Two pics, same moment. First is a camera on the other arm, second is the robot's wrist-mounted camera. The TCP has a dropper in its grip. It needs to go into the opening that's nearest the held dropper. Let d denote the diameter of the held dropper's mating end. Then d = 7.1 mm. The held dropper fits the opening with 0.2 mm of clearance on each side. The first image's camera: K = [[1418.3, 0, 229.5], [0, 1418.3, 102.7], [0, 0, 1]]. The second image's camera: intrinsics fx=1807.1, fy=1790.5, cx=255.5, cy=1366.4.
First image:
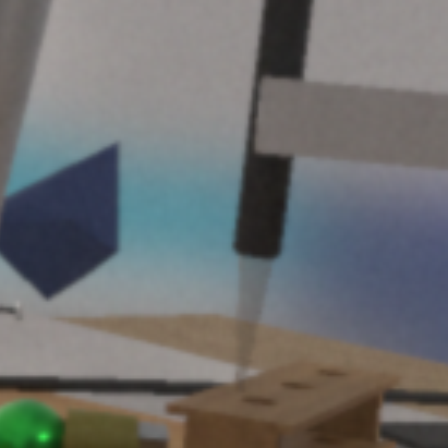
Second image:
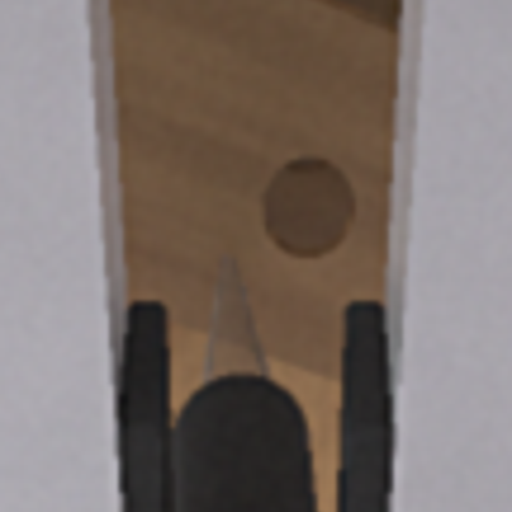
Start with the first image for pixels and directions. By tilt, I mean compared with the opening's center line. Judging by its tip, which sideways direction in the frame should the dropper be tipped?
Right
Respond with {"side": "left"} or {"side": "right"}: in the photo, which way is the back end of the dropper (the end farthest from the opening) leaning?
{"side": "right"}
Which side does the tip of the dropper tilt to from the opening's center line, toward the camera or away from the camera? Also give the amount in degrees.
away, 2°
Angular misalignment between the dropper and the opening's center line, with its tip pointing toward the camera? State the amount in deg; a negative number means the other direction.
-2
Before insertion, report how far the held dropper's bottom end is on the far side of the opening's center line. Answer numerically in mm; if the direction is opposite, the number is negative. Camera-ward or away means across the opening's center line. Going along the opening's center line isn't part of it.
6.5
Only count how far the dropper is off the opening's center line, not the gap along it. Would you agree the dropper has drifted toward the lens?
No
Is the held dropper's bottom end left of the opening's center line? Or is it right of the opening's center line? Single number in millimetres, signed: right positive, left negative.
-4.2
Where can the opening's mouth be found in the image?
(259, 400)
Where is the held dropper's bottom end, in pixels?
(239, 392)
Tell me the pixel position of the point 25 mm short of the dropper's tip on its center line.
(254, 270)
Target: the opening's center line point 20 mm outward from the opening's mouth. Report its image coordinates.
(268, 300)
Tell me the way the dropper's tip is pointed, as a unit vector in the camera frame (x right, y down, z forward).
[-0.12, 0.99, 0.01]
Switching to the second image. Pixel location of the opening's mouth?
(308, 209)
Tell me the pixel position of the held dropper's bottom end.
(228, 264)
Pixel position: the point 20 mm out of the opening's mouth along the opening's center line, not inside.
(312, 334)
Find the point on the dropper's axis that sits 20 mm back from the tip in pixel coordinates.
(237, 383)
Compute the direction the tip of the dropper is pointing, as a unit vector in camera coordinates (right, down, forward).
[-0.04, -0.81, 0.58]
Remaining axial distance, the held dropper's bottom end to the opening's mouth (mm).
0.2 mm
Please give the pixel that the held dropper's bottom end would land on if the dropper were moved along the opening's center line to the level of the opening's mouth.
(228, 263)
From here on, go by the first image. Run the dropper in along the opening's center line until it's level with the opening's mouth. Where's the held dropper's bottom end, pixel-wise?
(239, 393)
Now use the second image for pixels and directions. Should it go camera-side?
Yes.
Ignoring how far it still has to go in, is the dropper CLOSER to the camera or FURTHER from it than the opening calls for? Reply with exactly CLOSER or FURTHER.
FURTHER
